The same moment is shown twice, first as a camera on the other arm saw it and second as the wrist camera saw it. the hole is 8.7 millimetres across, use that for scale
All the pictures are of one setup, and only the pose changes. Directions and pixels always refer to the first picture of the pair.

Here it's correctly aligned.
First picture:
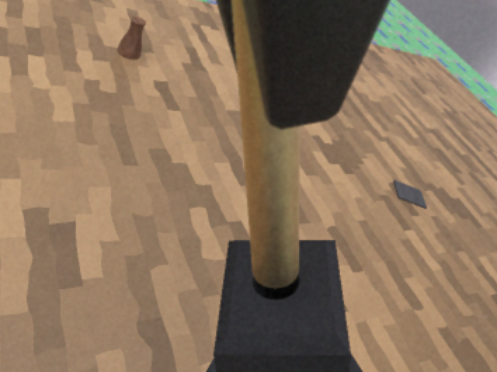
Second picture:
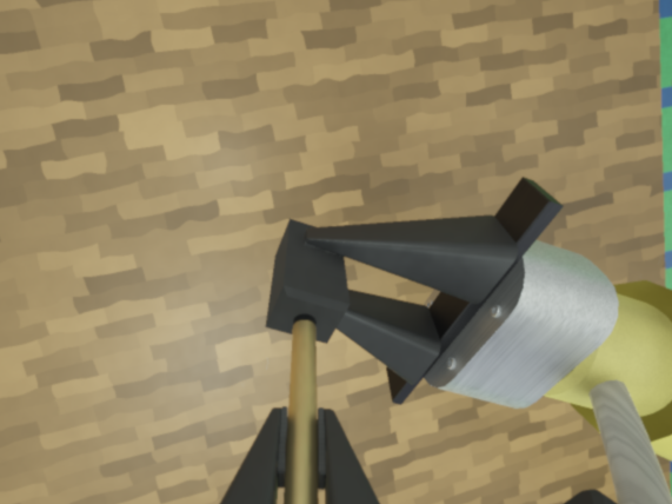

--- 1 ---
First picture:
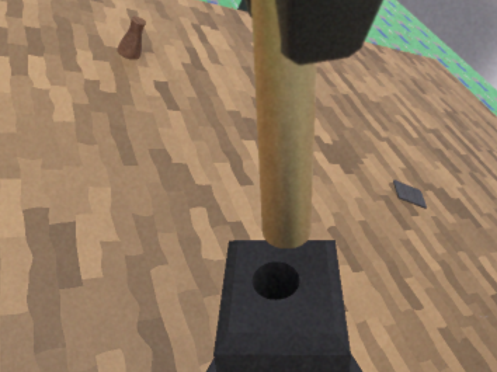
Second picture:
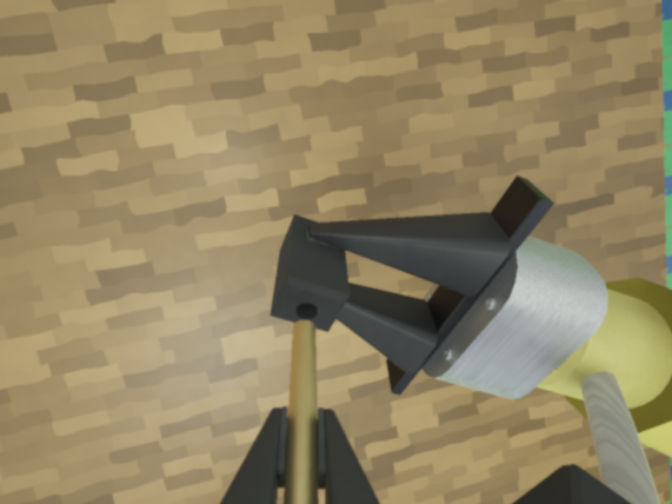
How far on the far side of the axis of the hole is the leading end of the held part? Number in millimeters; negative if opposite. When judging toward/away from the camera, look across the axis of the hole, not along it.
1.3

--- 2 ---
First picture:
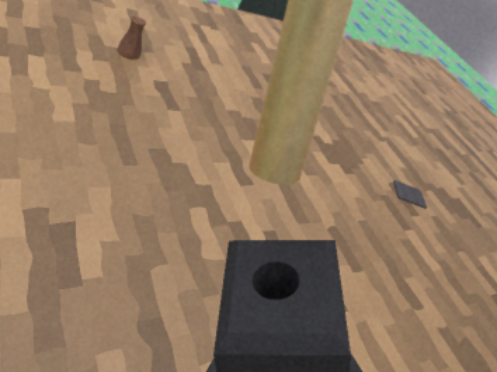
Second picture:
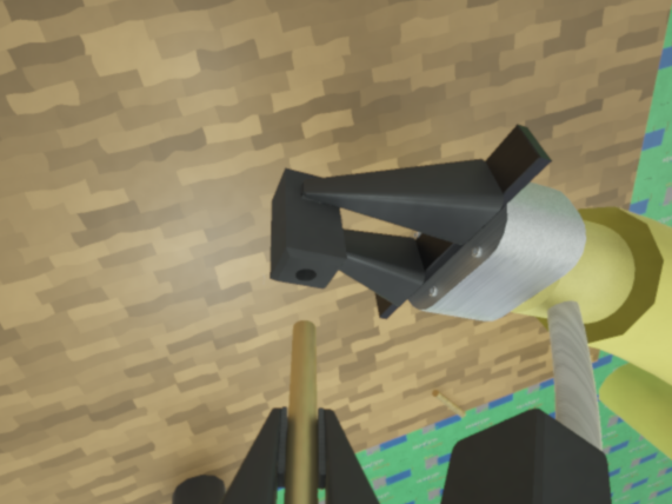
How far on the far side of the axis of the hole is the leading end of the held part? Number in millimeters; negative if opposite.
1.8

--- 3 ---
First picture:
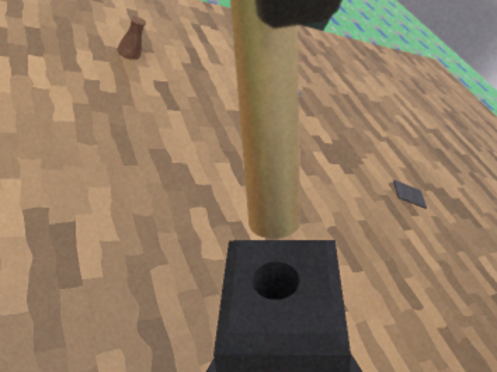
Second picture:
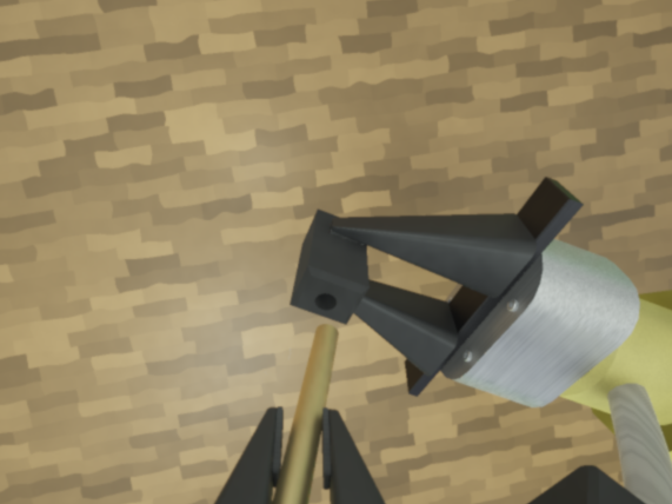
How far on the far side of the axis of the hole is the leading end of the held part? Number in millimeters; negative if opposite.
-1.5

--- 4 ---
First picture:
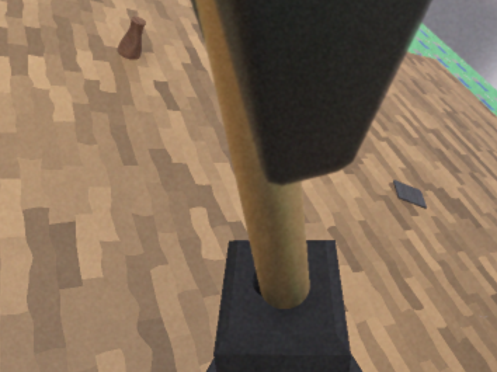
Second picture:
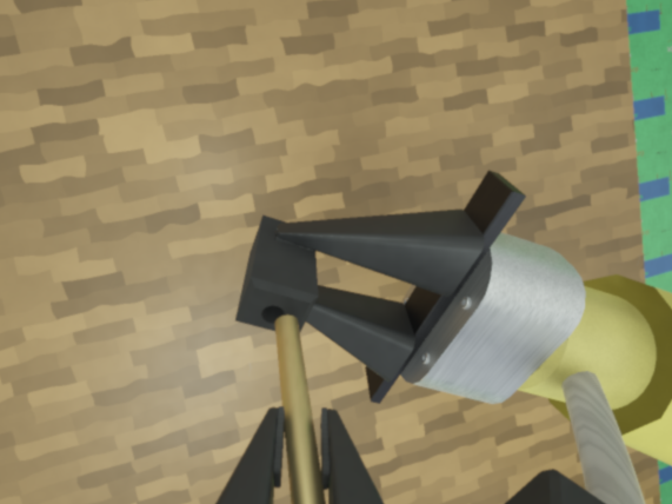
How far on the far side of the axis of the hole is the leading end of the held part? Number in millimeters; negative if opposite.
-4.7

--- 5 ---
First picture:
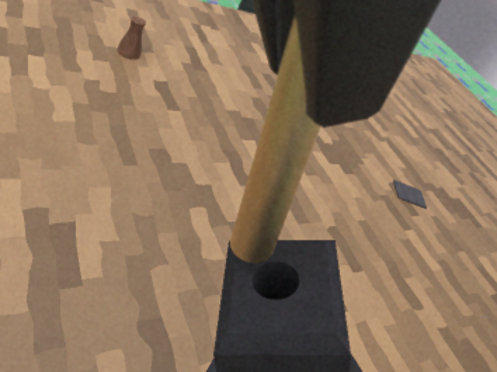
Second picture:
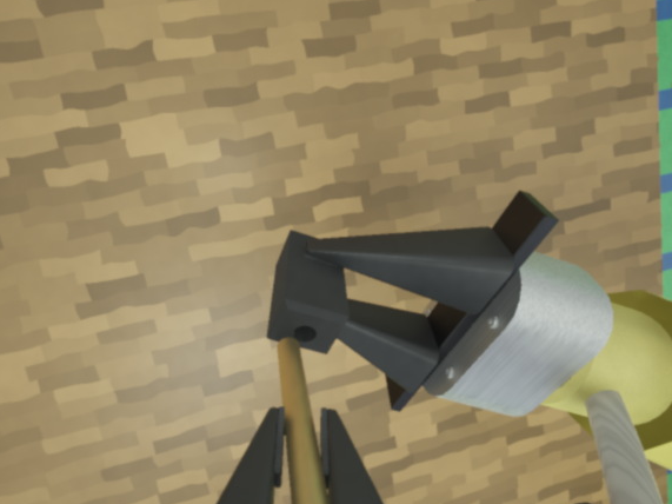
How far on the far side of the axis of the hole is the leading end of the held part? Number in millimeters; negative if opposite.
5.1
